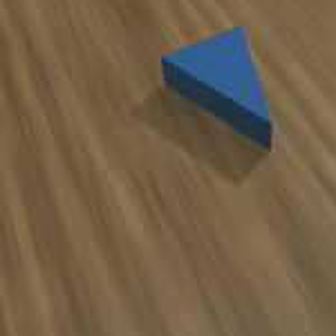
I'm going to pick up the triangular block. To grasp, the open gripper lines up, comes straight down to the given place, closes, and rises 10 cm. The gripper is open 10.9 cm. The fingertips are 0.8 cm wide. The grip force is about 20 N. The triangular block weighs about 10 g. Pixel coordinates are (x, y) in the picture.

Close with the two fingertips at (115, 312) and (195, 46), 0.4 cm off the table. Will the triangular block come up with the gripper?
No.
